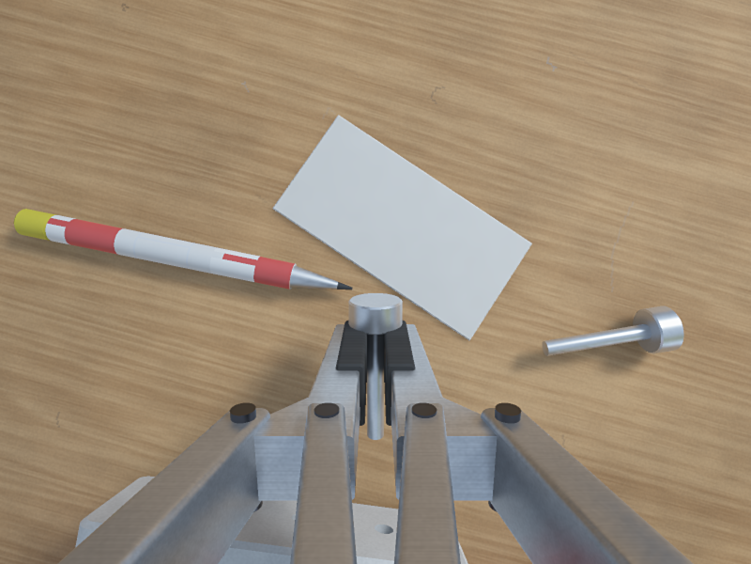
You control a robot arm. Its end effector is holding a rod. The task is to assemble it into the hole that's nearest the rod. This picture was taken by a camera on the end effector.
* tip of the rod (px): (375, 434)
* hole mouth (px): (384, 529)
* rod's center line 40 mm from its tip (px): (375, 313)
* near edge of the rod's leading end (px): (374, 439)
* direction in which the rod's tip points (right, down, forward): [0.00, 0.97, 0.24]
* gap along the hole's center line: 27.4 mm
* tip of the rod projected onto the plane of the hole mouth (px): (363, 524)
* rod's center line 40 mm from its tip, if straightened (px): (392, 308)
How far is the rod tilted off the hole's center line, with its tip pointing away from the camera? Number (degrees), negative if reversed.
19
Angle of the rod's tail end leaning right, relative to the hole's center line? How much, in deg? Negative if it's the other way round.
-6
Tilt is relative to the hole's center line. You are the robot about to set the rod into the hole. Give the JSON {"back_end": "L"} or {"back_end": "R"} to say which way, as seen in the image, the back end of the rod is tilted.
{"back_end": "L"}
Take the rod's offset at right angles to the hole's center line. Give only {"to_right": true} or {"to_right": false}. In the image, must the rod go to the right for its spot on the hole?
{"to_right": true}
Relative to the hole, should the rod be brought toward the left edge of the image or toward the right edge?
It should be brought toward the right edge.
